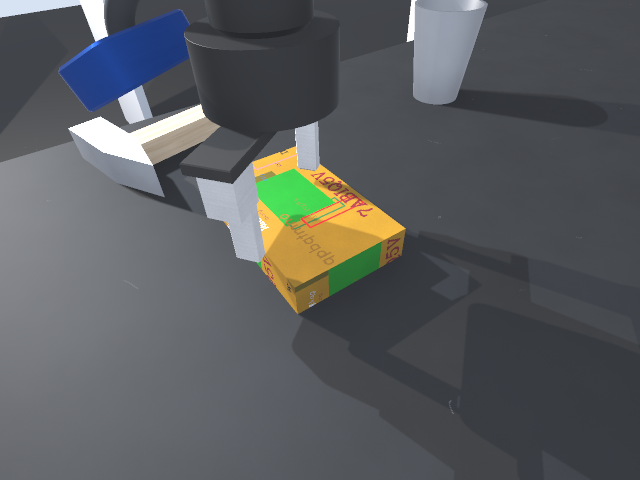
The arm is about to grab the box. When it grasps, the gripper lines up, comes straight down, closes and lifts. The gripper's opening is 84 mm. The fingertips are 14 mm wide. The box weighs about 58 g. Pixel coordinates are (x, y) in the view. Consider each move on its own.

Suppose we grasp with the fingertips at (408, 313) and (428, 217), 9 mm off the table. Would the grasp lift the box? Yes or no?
No

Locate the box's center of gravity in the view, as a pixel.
(296, 215)

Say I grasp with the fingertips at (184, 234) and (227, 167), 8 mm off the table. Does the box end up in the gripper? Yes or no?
No
